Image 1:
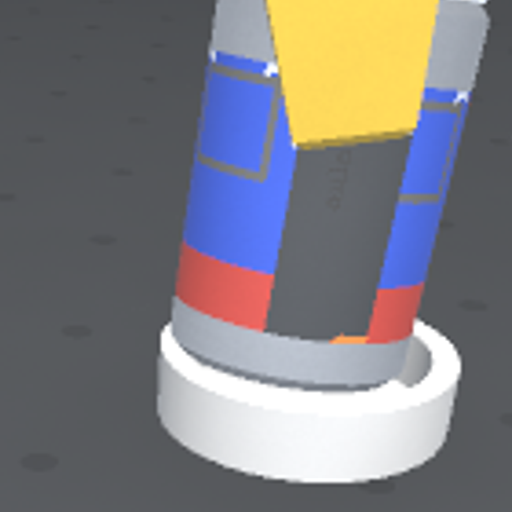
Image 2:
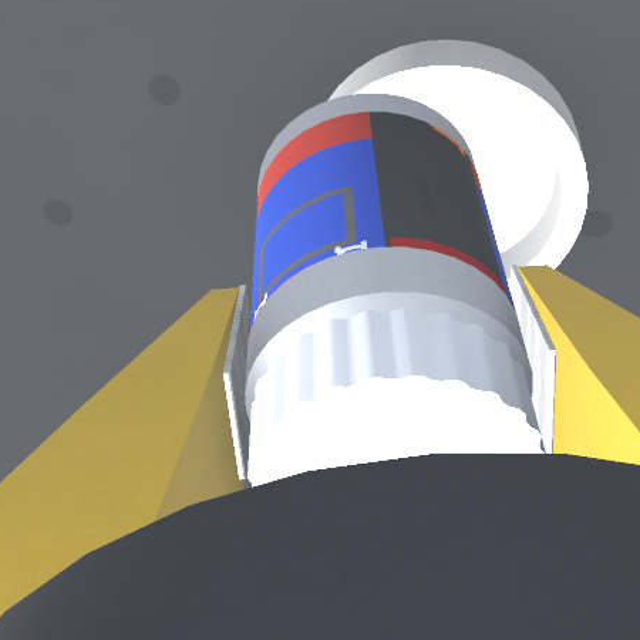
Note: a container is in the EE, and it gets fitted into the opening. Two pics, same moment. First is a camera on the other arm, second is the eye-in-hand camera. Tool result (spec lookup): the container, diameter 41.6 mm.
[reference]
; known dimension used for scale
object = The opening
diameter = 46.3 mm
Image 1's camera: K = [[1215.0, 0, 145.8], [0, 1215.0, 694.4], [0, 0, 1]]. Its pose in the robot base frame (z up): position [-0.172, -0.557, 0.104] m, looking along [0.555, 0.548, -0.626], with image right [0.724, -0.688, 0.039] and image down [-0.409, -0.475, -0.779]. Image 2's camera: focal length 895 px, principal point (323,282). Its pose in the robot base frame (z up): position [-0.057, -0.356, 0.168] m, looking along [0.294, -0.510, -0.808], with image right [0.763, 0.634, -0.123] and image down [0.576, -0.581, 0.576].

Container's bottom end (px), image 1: (284,357)
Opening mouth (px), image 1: (309,348)
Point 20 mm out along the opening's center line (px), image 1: (323,240)
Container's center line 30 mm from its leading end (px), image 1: (319,177)
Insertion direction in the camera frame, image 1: [-0.04, 0.78, 0.63]
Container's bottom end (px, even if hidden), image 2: (366,185)
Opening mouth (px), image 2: (440,201)
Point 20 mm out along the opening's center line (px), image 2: (439,257)
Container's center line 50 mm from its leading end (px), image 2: (385,372)
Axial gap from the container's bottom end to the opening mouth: 4 mm
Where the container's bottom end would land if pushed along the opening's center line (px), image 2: (368,175)
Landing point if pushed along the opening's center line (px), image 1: (281,378)

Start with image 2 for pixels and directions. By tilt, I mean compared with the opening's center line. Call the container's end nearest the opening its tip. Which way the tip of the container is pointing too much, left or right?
It points too much to the left.

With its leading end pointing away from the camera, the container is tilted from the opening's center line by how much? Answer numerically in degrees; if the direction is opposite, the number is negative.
-4

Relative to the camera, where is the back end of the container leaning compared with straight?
Away from the camera

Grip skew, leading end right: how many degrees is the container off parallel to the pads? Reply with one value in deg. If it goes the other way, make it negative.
0

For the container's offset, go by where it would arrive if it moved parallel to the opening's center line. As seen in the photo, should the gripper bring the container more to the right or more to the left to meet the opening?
It should bring it more to the right.

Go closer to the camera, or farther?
Farther.

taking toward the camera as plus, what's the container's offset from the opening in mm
+4 mm
